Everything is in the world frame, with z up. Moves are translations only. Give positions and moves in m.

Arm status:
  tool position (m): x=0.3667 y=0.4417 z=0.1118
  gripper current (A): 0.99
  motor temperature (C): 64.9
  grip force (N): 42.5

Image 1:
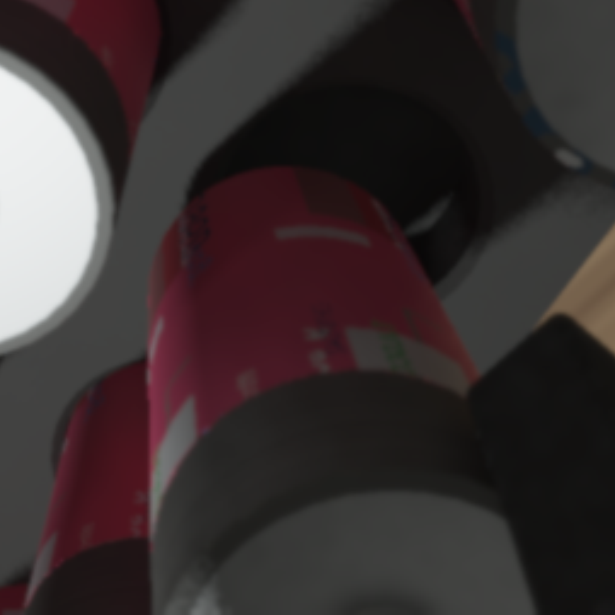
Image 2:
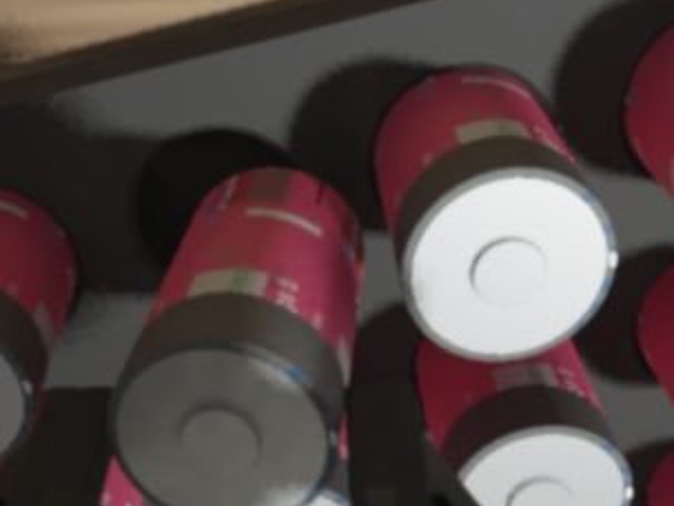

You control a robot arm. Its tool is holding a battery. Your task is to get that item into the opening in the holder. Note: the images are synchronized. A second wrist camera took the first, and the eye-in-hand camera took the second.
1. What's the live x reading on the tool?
0.3667

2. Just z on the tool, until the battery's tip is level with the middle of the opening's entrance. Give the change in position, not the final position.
x=0.0000 y=0.0000 z=-0.0104

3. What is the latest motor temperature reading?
64.9 C
